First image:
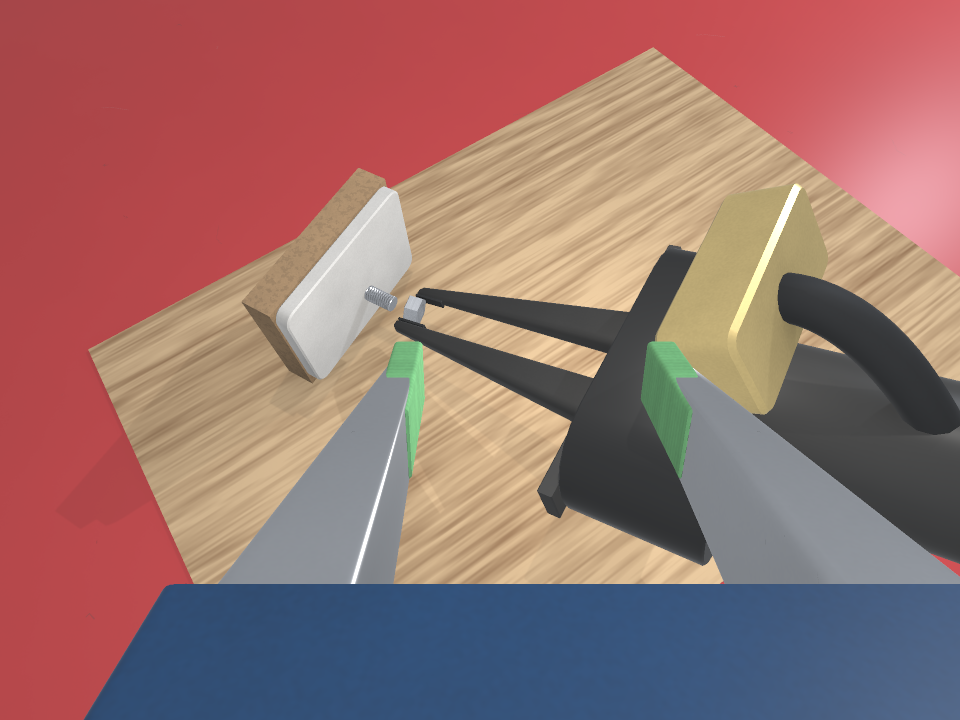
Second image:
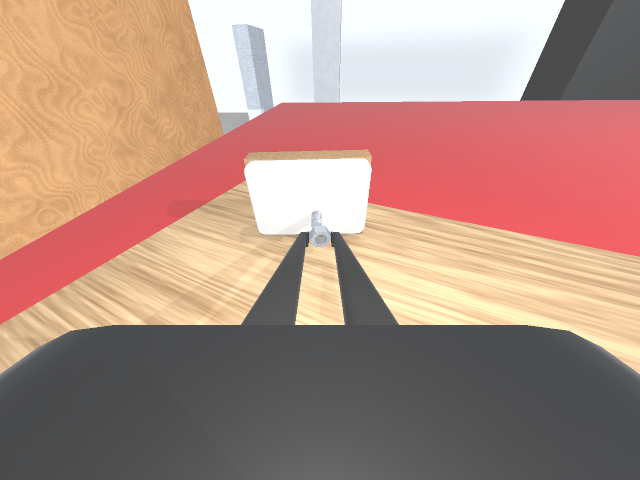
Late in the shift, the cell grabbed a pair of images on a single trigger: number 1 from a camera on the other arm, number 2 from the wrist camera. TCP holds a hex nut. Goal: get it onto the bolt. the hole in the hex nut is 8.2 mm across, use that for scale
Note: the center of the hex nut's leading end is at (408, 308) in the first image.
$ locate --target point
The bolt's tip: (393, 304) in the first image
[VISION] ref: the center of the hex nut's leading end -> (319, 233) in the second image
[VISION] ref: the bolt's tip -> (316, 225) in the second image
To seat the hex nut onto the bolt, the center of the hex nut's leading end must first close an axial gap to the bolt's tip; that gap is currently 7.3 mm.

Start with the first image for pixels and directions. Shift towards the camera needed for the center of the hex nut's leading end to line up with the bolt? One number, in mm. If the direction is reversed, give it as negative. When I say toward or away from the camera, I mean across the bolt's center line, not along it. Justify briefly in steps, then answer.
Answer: The first image: leading end at (408, 308), bolt at (393, 304)
The second image: leading end at (319, 233), bolt at (316, 225)
Let g be the gap along the axis, d the offset away from the first image's camera, and s the offset downward in the first image
s ≈ -1.4 mm
In the first image it looks 7.3 mm out along the axis: 0.91 g + 0.42 d = 7.3
In the second image it looks 1.9 mm across the axis (right is positive): 0.47 d - 0.88 s = 1.9
Solving: g = 7.4 mm, d = 1.4 mm
=> 1.4

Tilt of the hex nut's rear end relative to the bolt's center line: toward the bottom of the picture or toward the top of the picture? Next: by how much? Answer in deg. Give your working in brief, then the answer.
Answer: Leading end at (408, 308)
10 mm back along its center line: (427, 314)
If it were straight, that would be at (425, 316)
The difference has a component of 3.3 px toward the top of the picture
At about 2.05 px/mm, that's 3.3 / 2.05 = 1.6 mm
Its rear end leans asin(1.6 / 10) = 9° that way, so its leading end points toward the bottom of the picture
=> up, 9 degrees

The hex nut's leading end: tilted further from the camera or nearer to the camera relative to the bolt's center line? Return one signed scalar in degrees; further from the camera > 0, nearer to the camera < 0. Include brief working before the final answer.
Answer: If it were straight, the hex nut would be seen about 67° from end-on
It's seen about 75° from end-on
Its rear end leans 75 - 67 = 8° further from the camera, so its leading end points nearer to the camera
=> -8
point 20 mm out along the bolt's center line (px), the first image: (427, 321)
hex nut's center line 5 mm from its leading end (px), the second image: (320, 237)
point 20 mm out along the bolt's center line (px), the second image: (315, 244)
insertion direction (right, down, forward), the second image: [0.01, -0.62, 0.79]
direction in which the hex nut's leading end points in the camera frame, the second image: [-0.19, -0.64, 0.74]
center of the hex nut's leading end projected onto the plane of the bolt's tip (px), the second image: (319, 226)
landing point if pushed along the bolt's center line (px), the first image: (395, 302)
